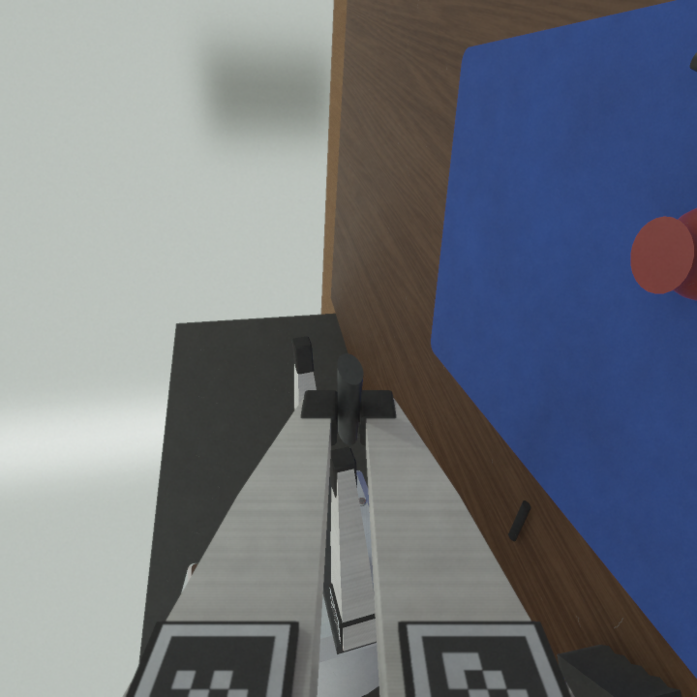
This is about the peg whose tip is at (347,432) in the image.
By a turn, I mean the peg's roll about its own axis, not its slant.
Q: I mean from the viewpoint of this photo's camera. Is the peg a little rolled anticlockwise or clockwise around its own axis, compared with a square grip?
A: Anticlockwise
